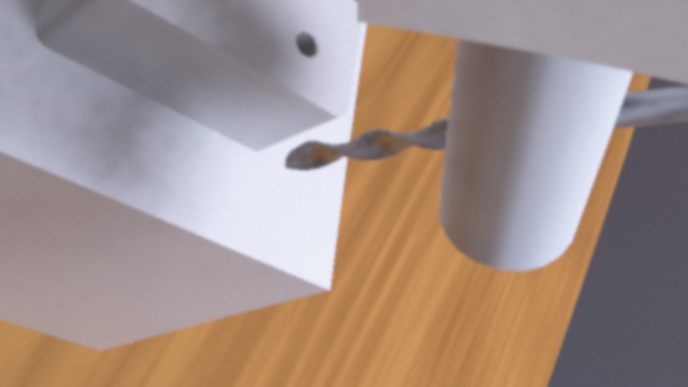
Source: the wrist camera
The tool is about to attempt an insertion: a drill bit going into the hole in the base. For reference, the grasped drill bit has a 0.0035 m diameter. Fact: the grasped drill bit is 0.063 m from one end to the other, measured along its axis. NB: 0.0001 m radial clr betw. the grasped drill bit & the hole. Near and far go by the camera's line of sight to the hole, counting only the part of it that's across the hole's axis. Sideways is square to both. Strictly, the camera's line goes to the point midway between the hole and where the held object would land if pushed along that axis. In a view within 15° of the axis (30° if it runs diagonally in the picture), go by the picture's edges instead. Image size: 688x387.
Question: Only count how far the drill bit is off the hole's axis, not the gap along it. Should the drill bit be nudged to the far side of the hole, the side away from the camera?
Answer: Yes

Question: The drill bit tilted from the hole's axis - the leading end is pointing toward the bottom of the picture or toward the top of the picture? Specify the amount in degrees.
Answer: 11 deg up

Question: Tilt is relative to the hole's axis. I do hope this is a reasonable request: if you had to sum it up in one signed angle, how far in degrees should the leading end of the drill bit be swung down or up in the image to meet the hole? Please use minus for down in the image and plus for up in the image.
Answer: -11°

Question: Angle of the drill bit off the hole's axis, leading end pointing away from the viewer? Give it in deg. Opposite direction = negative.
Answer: -10

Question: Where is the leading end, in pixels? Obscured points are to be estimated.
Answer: [291, 158]

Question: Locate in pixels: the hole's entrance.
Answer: [307, 43]

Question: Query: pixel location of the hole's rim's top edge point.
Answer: [302, 31]

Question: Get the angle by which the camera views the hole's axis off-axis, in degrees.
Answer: 48

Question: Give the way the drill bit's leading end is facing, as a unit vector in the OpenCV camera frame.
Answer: [-0.90, 0.04, 0.43]

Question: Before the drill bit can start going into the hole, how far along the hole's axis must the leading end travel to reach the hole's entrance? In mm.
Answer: 7.6 mm

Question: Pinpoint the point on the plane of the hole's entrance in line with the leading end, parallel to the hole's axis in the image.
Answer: [251, 175]

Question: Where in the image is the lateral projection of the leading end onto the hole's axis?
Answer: [346, 24]
